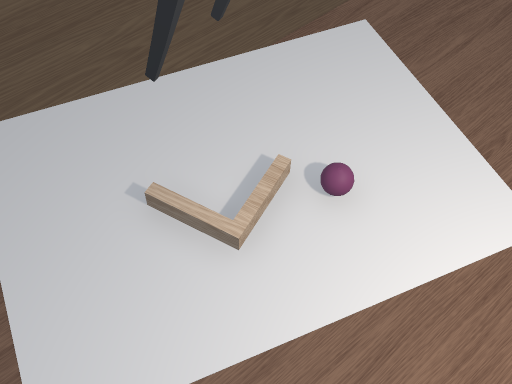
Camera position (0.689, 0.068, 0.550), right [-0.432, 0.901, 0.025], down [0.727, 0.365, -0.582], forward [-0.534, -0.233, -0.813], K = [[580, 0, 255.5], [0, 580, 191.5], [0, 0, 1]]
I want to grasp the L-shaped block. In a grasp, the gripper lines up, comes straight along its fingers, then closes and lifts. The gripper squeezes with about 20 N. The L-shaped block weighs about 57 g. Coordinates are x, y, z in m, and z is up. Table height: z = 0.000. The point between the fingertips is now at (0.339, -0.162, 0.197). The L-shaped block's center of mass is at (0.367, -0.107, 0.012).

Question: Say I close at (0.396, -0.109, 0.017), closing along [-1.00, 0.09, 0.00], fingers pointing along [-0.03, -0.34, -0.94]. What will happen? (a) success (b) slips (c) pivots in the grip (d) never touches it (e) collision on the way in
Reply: a
